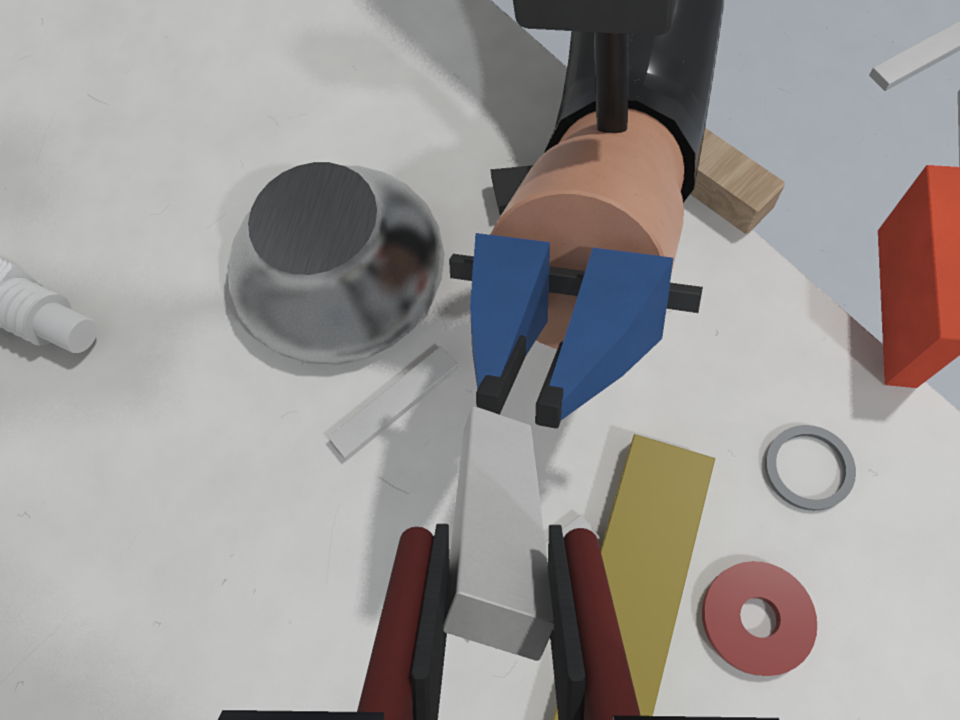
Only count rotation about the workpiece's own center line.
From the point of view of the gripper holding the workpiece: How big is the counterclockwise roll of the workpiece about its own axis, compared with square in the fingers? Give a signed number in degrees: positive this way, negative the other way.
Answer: -20
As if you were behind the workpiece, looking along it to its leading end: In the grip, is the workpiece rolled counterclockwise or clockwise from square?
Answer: clockwise
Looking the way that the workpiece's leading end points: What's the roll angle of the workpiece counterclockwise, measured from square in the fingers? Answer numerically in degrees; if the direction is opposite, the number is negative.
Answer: -20
